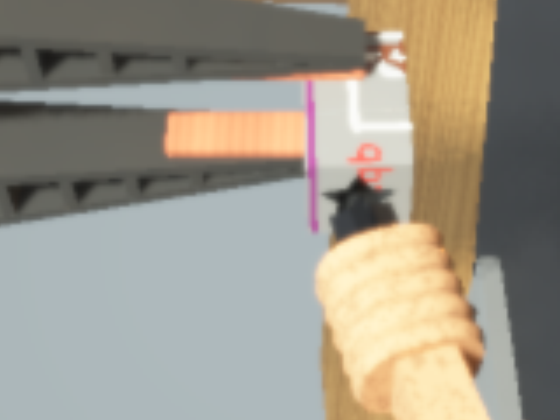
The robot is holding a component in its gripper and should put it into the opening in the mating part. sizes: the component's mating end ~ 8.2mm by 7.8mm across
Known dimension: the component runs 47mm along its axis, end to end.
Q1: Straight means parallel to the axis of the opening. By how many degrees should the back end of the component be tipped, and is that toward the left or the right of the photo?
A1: 15°, toward the left.

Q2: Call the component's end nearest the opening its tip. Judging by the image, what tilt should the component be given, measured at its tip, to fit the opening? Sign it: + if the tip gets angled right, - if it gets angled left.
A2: 15°

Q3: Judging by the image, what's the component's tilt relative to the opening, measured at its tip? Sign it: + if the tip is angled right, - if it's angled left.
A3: -15°

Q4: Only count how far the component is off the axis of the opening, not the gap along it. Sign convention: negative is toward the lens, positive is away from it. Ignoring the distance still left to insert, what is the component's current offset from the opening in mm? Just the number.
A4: -12.3

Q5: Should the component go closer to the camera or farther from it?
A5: Farther
